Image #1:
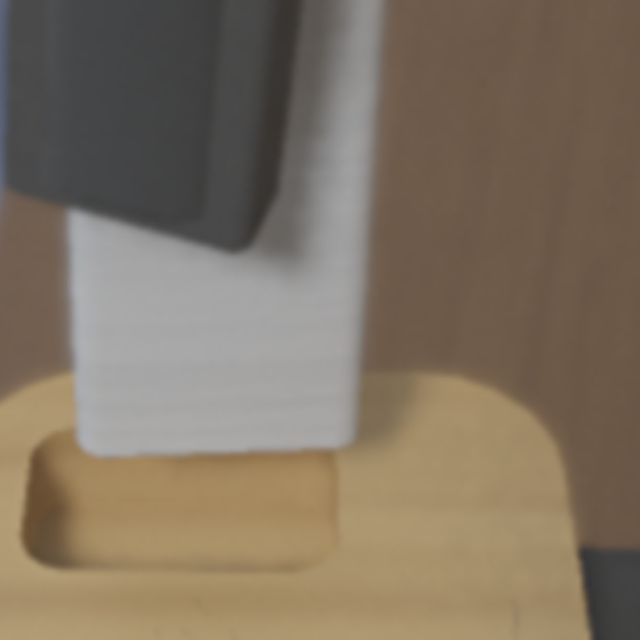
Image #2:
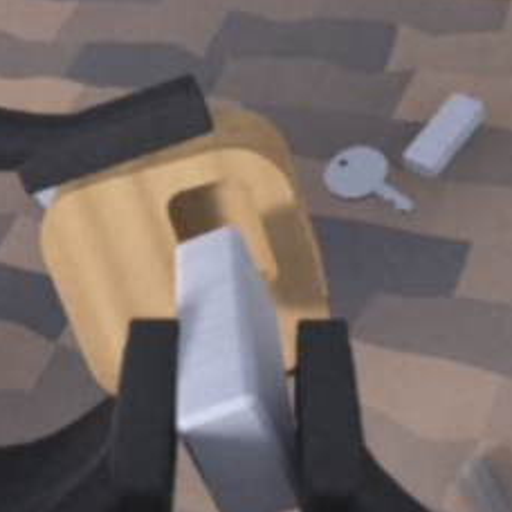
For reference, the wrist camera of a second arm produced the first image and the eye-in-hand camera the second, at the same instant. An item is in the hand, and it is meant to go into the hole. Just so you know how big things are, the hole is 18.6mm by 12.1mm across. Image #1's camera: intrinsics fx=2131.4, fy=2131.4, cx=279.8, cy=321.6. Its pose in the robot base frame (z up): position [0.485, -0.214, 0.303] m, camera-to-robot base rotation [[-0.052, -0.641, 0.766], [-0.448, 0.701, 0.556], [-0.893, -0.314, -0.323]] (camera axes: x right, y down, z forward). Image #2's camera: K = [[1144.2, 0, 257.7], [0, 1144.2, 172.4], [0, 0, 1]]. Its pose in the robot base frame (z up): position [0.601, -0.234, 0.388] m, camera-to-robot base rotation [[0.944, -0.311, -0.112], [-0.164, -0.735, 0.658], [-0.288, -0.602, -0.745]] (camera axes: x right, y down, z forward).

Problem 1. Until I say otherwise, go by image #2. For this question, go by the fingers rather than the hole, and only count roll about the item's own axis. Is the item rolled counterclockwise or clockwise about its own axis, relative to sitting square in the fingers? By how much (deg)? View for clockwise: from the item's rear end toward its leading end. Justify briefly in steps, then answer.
Across its leading end, its midline runs from (200, 288) to (252, 269)
Square in the fingers, that would run from (198, 279) to (254, 278)
So it's rolled about 22° counterclockwise
=> Counterclockwise, 22°

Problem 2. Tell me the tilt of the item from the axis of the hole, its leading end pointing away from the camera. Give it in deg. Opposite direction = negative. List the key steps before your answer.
Leading end at (226, 279)
30 mm back along its center line: (237, 409)
If it were straight, that would be at (225, 409)
The difference has a component of 0.4 px away from the camera
At about 7.51 px/mm, that's 0.4 / 7.51 = 0.1 mm
Its rear end leans asin(0.1 / 30) = 0° that way
=> 0

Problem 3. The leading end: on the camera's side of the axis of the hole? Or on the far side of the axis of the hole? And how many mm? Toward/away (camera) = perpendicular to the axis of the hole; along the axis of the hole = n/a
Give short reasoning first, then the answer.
Image #2: leading end at (226, 279), hole at (223, 242)
Image #1: leading end at (215, 409), hole at (181, 497)
Let g be the gap along the axis, d the offset away from image #2's camera, and s the offset to the right in image #2
s ≈ 0.5 mm
In image #2 it looks 4.9 mm out along the axis: 0.45 g + 0.89 d = 4.9
In image #1 it looks 4.9 mm out along the axis: 0.71 g - 0.25 d + 0.66 s = 4.9
Solving: g = 7.1 mm, d = 1.9 mm
=> Far side, 1.9 mm

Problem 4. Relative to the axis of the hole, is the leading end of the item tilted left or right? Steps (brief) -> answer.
Leading end at (226, 279)
30 mm back along its center line: (237, 409)
If it were straight, that would be at (225, 409)
The difference has a component of 12.0 px right
At about 8.99 px/mm, that's 12.0 / 8.99 = 1.3 mm
Its rear end leans asin(1.3 / 30) = 2° that way, so its leading end points left
=> Left

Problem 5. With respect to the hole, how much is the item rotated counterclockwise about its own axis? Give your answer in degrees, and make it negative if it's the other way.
5
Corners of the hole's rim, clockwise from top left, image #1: (33, 426), (336, 428), (341, 573), (14, 570)
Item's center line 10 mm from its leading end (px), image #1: (216, 267)
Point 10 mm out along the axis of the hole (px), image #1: (178, 369)
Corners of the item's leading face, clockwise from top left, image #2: (180, 246), (233, 226), (270, 310), (220, 329)
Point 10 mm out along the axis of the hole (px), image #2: (222, 276)
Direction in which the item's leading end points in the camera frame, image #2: [-0.07, -0.40, 0.91]
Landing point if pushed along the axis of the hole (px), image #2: (226, 255)
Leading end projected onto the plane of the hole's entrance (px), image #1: (216, 498)

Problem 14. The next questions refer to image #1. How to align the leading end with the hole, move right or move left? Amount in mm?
Left, 2.0 mm

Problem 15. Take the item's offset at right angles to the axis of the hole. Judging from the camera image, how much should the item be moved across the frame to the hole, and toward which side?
2.0 mm toward the left

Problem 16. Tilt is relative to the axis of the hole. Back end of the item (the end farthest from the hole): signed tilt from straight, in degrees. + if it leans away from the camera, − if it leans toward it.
2°
